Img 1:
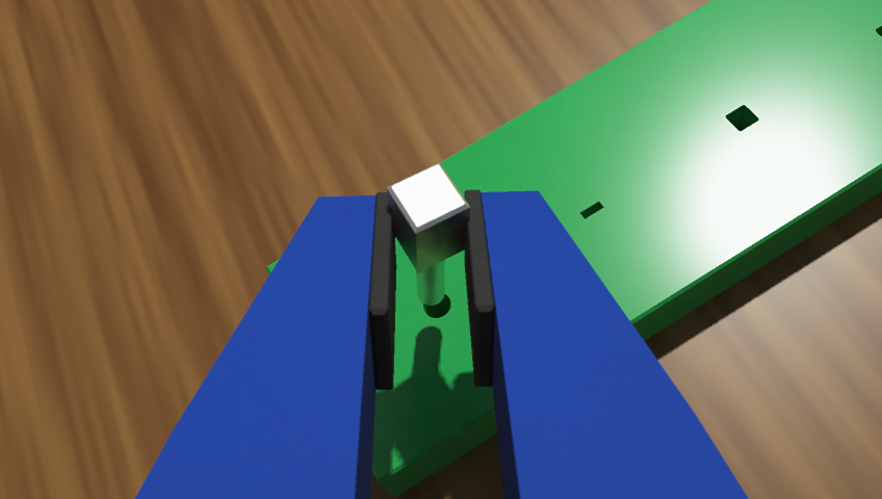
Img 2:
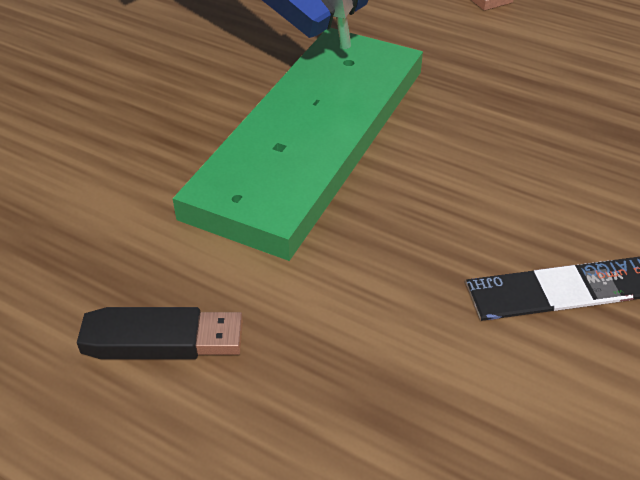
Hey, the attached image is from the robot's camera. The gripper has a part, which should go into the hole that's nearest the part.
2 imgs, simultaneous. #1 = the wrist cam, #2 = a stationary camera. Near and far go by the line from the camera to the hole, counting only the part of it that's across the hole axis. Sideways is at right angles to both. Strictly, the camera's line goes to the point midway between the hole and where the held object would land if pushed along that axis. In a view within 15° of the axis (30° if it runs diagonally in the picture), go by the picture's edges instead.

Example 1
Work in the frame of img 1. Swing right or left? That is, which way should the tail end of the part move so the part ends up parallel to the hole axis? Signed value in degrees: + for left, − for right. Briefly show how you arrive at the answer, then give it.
Lower end at [430, 293]
20 mm back along its center line: [428, 225]
If it were straight, that would be at [397, 229]
The difference has a component of 29.4 px right
At about 7.85 px/mm, that's 29.4 / 7.85 = 3.7 mm
Its tail end leans asin(3.7 / 20) = 11° that way, so its lower end points left
Final answer: 11

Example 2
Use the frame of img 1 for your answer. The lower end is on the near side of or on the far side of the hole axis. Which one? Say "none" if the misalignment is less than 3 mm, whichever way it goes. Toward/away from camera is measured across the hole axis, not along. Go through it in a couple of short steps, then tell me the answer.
Img 1: lower end at [430, 293], hole at [437, 305]
Img 2: lower end at [346, 46], hole at [348, 63]
Let g be the gap along the axis, d the offset away from img 1's camera, and s the offset to the right in img 1
s ≈ -0.1 mm
In img 1 it looks 1.9 mm out along the axis: 0.45 g + 0.9 d = 1.9
In img 2 it looks 6.3 mm out along the axis: 0.84 g - 0.26 d - 0.48 s = 6.3
Solving: g = 7.0 mm, d = -1.4 mm
Final answer: none
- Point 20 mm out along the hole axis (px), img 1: [407, 246]
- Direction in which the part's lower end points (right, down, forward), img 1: [0.00, 0.48, 0.88]
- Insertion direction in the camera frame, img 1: [0.20, 0.45, 0.87]
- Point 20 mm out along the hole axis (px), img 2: [350, 16]
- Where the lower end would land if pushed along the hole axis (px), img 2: [345, 61]
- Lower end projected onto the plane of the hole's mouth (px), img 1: [440, 312]
